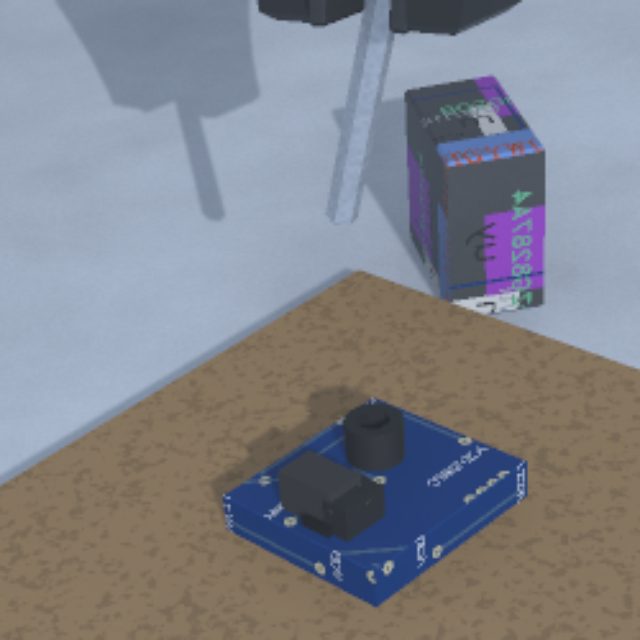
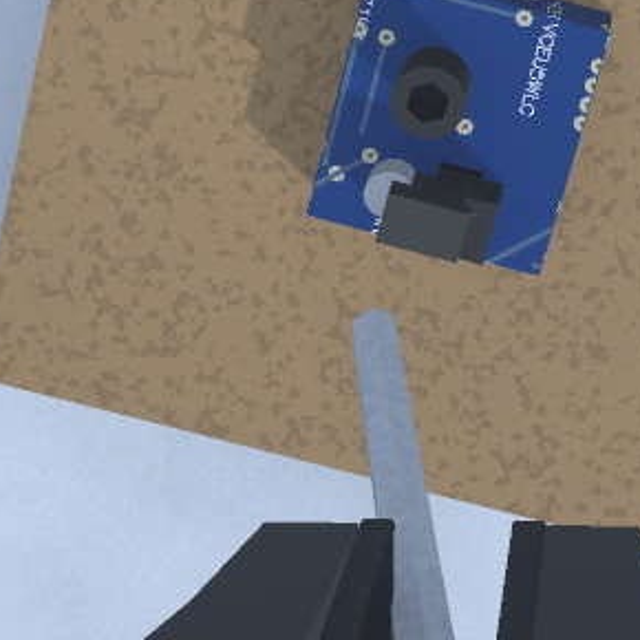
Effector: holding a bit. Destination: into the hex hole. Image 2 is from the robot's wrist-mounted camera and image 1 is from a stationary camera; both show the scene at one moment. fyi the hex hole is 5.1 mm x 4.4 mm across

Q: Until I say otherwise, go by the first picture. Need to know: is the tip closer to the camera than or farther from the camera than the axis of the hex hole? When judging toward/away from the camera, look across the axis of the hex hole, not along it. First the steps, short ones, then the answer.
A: The first picture: tip at (341, 217), hex hole at (373, 419)
The second picture: tip at (373, 327), hex hole at (427, 102)
Let g be the gap along the axis, d the offset away from the first picture's camera, and s the offset to the right in the first picture
s ≈ -2.6 mm
In the first picture it looks 26.2 mm out along the axis: 0.84 g + 0.55 d = 26.2
In the second picture it looks 19.4 mm out along the axis: 0.42 g - 0.61 d - 0.67 s = 19.4
Solving: g = 34.6 mm, d = -5.2 mm
Answer: Closer
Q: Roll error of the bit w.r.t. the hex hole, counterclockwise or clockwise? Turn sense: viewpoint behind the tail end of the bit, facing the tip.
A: Counterclockwise
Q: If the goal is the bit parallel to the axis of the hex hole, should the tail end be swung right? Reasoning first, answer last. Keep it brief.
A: Tip at (341, 217)
20 mm back along its center line: (367, 82)
If it were straight, that would be at (331, 66)
The difference has a component of 35.2 px right
At about 8.4 px/mm, that's 35.2 / 8.4 = 4.2 mm
Its tail end leans asin(4.2 / 20) = 12° that way, so its tip points left
Answer: No
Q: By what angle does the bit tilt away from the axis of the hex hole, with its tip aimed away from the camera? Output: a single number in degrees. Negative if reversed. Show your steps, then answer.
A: If it were straight, the bit would be seen about 64° from end-on
It's seen about 53° from end-on
Its tail end leans 64 - 53 = 11° closer to the camera, so its tip points farther from the camera
Answer: 11
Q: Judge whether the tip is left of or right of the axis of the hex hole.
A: Left
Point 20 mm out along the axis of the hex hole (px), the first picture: (366, 296)
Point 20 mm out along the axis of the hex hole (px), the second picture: (398, 188)
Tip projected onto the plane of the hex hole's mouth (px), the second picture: (429, 149)
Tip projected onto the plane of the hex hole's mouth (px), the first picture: (356, 440)
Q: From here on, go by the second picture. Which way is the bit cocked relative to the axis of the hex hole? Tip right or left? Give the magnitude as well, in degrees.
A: Left, 17 degrees
